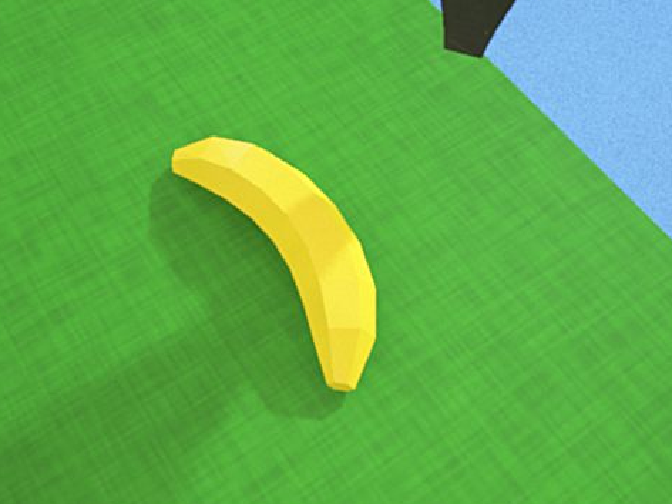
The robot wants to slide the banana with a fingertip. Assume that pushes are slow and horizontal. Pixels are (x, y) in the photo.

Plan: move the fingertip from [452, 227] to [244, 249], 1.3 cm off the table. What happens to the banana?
It slides, and turns clockwise by about 35° (seen from above).
